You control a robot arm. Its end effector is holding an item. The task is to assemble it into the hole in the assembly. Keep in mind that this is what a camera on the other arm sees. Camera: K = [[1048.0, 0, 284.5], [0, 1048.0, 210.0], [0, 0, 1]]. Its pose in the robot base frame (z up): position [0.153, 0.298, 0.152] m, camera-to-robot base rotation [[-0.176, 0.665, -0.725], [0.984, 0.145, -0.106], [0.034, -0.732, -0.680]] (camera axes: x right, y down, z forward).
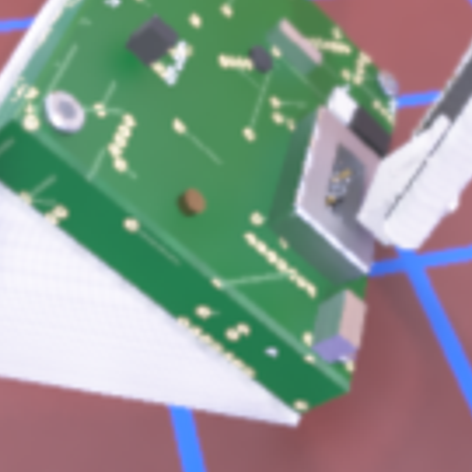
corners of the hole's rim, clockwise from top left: (338, 139), (366, 166), (354, 233), (323, 205)
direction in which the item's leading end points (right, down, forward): [-0.65, 0.45, 0.61]
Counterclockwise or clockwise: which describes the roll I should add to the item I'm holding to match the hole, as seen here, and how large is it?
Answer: Counterclockwise, 8°.
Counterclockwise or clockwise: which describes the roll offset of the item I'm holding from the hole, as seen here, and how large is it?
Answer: Clockwise, 8°.
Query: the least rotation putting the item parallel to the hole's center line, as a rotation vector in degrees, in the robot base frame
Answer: [-4, -1, 1]
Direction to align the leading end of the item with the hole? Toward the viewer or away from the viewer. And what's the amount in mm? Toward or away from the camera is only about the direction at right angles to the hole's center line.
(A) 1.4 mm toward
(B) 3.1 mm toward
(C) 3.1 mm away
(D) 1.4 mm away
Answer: B
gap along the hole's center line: 2.9 mm
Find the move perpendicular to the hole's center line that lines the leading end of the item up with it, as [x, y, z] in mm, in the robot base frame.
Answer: [-0.4, -5.0, 4.7]
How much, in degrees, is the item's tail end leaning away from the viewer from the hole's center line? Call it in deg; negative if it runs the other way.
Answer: -3
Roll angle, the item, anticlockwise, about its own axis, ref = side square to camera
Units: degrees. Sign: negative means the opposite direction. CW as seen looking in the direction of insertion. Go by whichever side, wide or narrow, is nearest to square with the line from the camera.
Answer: 22
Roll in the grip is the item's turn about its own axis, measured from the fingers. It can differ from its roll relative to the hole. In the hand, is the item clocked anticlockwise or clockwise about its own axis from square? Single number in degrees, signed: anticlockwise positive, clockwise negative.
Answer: 0
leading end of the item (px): (383, 203)
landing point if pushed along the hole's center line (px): (370, 210)
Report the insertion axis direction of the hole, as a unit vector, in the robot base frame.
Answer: [0.00, -0.69, -0.72]
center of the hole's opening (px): (346, 185)
